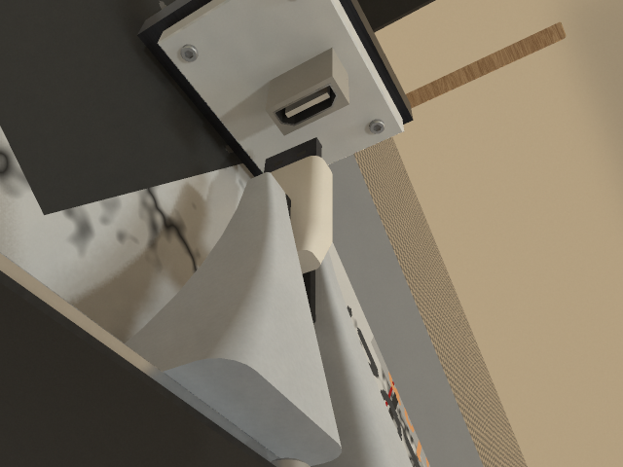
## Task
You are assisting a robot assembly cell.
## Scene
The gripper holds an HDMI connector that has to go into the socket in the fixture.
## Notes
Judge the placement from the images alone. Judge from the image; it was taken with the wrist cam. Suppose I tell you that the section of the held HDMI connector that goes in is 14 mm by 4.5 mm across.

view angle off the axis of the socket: 32°
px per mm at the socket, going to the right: 4.4
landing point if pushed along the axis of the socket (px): (295, 149)
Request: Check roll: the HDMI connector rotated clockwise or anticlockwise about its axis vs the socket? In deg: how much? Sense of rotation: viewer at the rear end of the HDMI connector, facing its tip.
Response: 2° clockwise
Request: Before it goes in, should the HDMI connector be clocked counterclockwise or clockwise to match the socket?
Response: counterclockwise
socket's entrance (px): (307, 107)
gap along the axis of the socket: 2 mm
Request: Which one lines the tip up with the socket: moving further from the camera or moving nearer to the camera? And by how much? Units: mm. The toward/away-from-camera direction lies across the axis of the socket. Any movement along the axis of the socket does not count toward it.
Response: 12 mm nearer
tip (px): (295, 154)
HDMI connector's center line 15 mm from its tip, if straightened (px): (292, 195)
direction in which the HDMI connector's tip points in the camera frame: [0.03, -0.71, 0.71]
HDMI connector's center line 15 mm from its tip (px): (292, 195)
